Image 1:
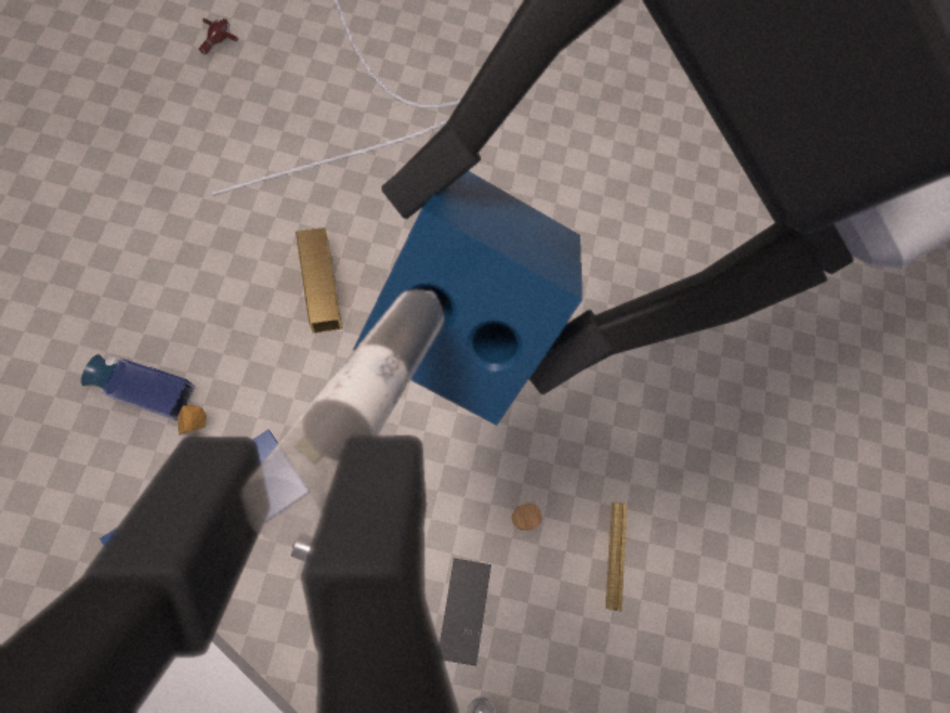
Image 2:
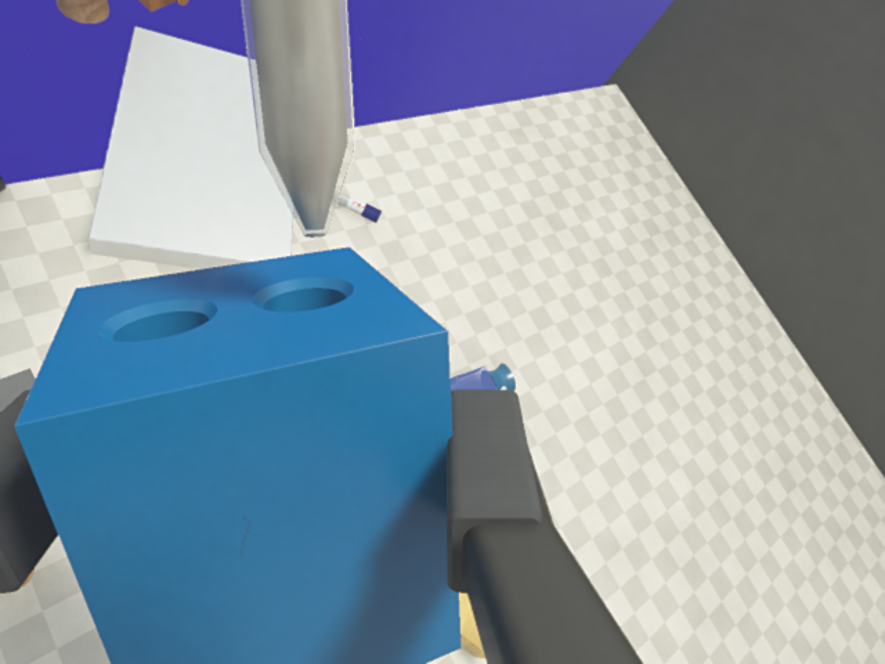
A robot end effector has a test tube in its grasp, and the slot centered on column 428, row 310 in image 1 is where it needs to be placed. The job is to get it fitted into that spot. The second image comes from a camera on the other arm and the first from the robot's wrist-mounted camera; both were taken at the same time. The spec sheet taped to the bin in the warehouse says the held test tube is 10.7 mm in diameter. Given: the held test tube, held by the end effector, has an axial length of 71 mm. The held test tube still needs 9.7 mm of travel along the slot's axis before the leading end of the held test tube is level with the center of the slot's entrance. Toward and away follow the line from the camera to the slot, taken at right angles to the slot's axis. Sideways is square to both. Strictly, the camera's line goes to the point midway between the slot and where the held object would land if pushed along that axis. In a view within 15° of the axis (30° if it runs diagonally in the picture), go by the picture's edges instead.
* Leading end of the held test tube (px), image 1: (430, 297)
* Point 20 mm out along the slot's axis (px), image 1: (409, 347)
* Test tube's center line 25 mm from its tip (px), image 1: (395, 346)
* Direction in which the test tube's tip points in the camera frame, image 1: [0.19, -0.45, 0.87]
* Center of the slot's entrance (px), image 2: (303, 293)
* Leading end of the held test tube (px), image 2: (315, 235)
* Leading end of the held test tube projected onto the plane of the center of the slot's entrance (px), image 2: (325, 310)
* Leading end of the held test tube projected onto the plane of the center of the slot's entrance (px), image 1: (438, 281)
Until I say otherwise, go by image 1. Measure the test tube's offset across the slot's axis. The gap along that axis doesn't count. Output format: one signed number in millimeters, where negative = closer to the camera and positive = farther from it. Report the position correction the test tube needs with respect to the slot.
7.9
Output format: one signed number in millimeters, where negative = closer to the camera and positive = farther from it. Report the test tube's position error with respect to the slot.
-7.9
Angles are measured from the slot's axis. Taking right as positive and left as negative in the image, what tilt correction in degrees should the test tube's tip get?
-3°
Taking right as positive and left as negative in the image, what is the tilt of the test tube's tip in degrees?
3°
